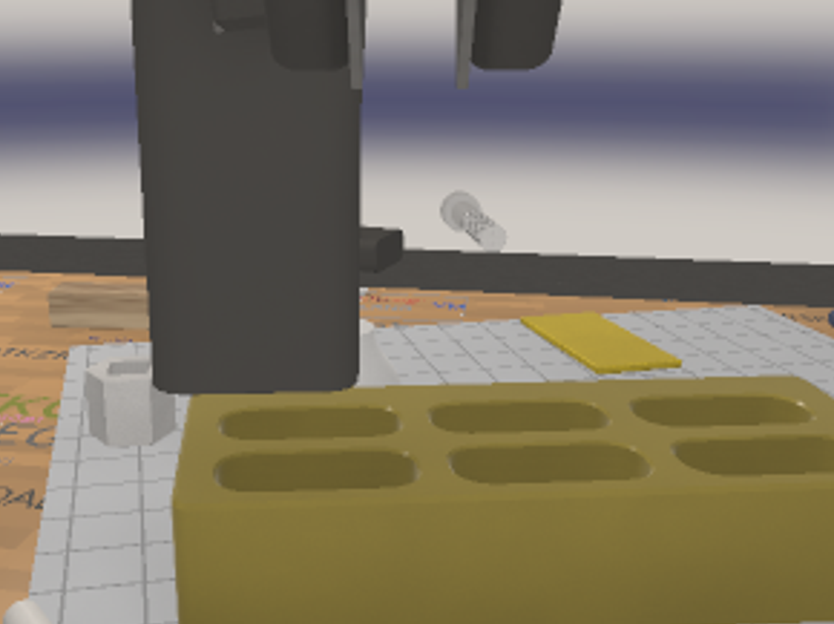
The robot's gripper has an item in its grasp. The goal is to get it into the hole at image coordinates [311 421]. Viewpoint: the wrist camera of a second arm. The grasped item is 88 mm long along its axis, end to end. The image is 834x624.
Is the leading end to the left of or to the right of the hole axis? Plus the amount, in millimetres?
left, 12.4 mm
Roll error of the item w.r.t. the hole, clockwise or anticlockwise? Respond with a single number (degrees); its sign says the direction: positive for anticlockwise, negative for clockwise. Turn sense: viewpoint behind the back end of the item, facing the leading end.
-1
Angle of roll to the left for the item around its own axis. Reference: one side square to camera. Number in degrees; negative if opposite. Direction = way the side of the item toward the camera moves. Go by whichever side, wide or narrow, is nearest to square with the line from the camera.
+1
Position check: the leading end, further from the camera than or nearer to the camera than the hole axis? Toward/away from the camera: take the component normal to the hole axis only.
nearer
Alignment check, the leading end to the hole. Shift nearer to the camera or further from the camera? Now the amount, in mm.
further, 31.9 mm
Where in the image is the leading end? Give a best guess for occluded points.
[256, 378]
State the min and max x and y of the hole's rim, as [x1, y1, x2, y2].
[220, 405, 400, 438]
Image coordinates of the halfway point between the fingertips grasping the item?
[246, 28]
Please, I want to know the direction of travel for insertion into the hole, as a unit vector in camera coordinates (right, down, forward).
[0.00, 0.95, 0.31]
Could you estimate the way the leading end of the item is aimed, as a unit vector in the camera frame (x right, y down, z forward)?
[0.00, 0.95, 0.31]
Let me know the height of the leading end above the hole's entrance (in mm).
23.0 mm
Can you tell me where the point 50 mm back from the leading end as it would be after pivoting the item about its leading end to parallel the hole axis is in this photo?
[249, 139]
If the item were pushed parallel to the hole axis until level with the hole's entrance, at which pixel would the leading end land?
[259, 477]
